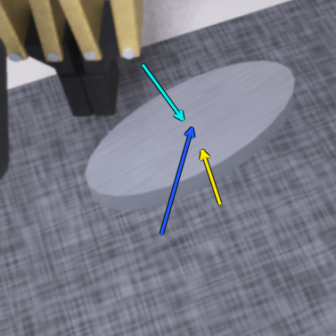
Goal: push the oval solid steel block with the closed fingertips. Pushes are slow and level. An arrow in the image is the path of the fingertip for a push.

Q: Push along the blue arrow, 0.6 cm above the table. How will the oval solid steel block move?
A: It slides, and turns clockwise by about 25° (seen from above).
